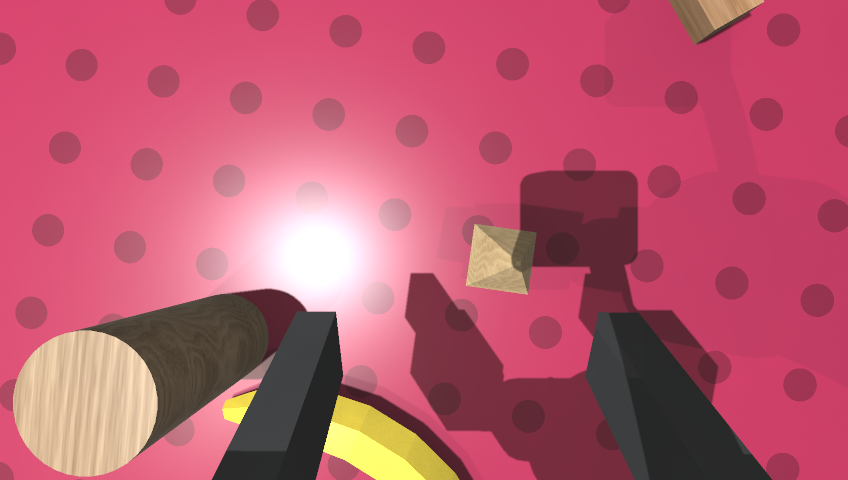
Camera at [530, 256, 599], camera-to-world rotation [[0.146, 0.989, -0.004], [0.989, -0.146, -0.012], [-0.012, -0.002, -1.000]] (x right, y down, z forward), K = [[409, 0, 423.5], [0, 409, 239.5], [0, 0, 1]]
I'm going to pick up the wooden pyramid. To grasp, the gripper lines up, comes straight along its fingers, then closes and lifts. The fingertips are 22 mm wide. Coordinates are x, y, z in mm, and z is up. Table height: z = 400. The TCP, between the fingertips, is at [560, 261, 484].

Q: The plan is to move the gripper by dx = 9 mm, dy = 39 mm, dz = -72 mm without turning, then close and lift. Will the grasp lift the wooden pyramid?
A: No.

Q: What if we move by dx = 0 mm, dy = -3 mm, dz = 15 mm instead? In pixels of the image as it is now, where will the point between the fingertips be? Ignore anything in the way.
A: [457, 358]

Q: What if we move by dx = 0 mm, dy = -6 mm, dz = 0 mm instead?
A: [444, 344]

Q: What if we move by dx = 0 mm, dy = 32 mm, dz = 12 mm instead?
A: [595, 335]

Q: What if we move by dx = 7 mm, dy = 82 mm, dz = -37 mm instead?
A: [679, 303]

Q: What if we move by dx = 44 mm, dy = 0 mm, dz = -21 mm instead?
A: [478, 457]

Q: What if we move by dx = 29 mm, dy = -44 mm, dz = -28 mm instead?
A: [344, 422]

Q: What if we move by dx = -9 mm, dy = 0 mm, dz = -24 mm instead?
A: [454, 299]

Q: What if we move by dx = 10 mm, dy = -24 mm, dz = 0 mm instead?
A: [387, 390]
